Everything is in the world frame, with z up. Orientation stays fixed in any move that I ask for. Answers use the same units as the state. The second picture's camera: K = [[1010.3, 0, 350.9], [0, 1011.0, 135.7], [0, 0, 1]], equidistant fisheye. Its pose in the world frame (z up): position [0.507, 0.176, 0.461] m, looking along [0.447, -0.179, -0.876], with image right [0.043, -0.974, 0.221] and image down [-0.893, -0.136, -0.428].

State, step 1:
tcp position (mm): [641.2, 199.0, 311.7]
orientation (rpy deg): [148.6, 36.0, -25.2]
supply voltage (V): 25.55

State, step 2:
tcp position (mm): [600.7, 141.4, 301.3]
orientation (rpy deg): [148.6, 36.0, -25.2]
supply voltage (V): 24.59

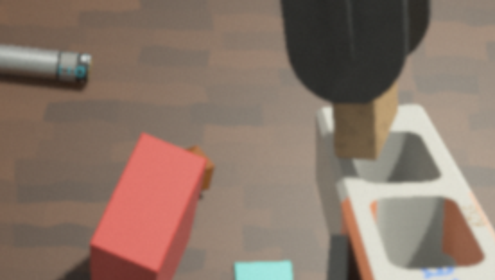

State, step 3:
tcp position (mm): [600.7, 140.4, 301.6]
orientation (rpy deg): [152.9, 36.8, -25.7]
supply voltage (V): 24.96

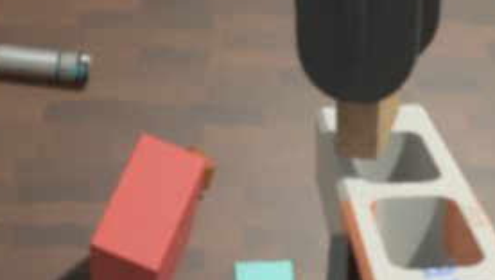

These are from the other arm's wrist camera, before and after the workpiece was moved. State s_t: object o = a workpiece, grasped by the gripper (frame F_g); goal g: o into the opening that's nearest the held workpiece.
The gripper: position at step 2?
[600.7, 141.4, 301.3]
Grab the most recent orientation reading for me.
[152.9, 36.8, -25.7]
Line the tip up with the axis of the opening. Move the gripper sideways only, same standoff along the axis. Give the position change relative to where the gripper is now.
[1.8, -5.1, -0.5]
